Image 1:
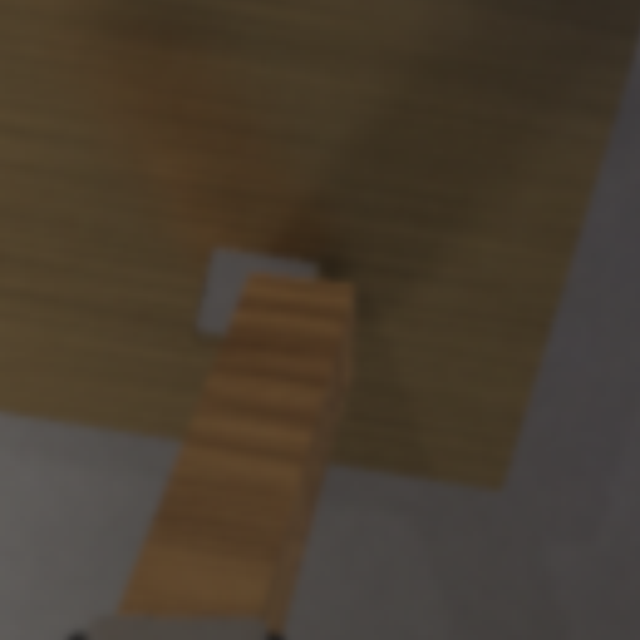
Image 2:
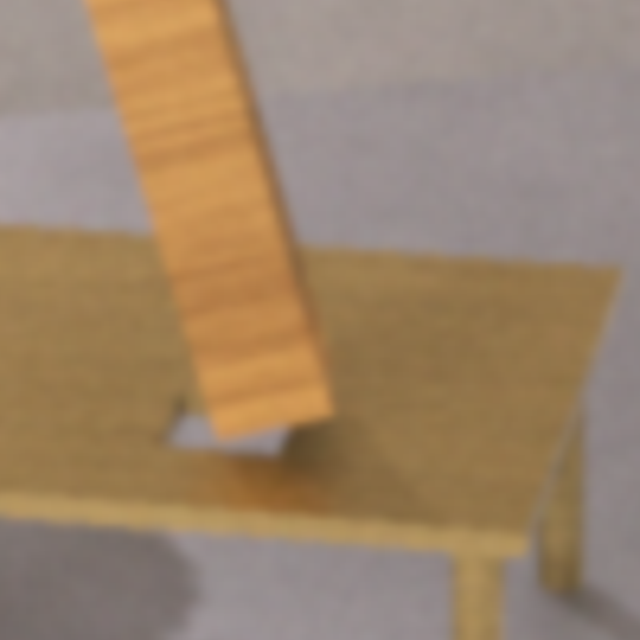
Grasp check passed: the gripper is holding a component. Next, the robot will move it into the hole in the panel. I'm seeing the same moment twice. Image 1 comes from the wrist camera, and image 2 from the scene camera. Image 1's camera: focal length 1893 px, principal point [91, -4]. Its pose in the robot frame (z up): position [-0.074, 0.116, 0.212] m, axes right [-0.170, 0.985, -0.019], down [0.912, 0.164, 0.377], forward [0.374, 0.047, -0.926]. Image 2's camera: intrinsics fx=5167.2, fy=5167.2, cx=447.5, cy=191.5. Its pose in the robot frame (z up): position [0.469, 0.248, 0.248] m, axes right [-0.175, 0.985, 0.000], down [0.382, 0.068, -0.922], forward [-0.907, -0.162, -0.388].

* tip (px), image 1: [300, 324]
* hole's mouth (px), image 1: [255, 304]
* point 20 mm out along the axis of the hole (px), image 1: [268, 412]
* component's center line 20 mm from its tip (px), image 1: [266, 429]
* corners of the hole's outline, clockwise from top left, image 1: [214, 249], [319, 266], [296, 357], [193, 341]
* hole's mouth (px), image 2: [229, 422]
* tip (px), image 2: [276, 403]
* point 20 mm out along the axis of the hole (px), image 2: [225, 231]
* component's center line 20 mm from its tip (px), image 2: [221, 217]
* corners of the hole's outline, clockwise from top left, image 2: [184, 393], [299, 401], [275, 452], [157, 443]
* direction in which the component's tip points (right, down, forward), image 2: [0.25, 0.90, 0.37]
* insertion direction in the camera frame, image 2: [0.00, 0.92, 0.39]
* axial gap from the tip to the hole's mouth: 2.5 mm
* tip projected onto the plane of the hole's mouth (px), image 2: [276, 426]
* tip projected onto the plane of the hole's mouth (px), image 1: [298, 312]
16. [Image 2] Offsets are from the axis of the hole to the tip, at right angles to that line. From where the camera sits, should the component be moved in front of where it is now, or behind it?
behind
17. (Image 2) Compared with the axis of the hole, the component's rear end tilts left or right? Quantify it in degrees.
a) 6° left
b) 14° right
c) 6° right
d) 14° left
d
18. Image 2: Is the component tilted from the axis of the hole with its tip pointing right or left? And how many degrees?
14° right
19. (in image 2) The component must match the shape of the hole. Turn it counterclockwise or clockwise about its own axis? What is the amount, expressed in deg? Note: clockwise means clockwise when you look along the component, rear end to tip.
11° clockwise
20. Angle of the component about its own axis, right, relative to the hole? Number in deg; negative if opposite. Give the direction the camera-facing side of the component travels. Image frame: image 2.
11
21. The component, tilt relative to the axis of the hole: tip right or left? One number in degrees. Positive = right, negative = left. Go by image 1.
14
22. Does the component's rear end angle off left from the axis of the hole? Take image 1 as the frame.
yes
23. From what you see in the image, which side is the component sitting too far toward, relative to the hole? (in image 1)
The right
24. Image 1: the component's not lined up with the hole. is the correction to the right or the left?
to the left
